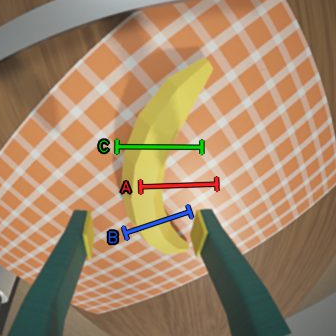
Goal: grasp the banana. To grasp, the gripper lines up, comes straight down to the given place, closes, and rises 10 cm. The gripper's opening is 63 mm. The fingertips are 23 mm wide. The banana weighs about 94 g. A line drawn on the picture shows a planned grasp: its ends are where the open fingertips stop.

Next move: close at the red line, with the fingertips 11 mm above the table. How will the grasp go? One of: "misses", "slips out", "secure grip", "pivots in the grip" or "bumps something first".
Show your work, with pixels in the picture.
Open fingertips: (140, 186) and (216, 184)
Way in: a finger hits the banana at (141, 199).
Answer: bumps something first
